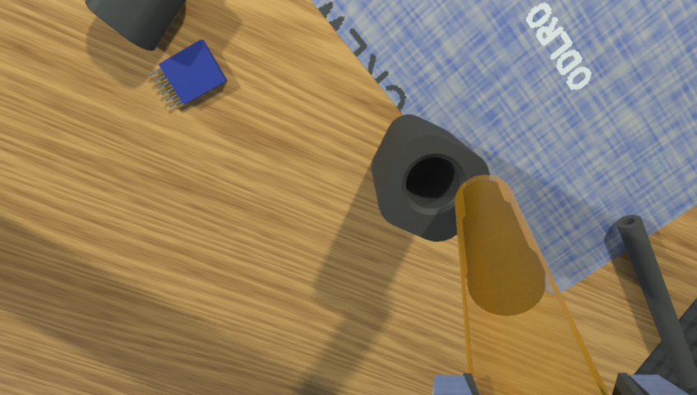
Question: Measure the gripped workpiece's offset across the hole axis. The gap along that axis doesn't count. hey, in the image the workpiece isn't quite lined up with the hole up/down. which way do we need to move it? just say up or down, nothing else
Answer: up
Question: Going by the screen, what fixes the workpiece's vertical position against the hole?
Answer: Bring it higher
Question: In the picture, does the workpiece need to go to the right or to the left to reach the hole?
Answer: It needs to go to the left.
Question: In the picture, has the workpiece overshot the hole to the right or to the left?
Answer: It has overshot to the right.
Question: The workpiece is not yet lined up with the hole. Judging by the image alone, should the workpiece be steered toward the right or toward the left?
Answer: Toward the left
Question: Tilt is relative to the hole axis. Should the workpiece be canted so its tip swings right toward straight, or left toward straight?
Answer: Left
